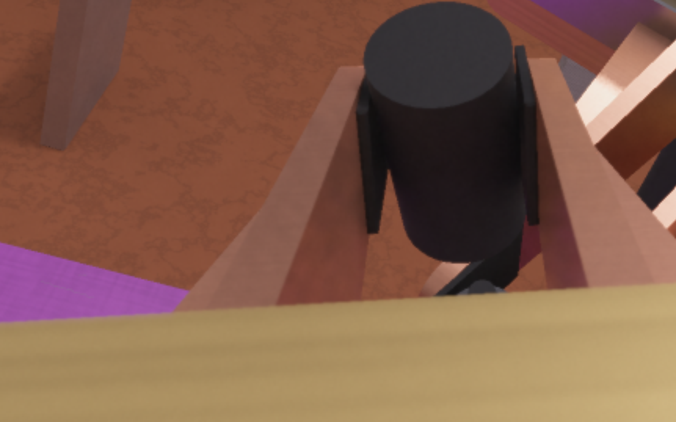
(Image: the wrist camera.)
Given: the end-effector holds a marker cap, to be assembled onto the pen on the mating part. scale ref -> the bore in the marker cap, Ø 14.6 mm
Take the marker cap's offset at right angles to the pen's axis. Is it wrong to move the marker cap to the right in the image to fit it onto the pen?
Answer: No
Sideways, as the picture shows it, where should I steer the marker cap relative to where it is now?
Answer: Further right
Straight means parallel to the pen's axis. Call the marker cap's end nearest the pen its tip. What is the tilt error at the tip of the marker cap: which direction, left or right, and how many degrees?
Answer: Right, 3°
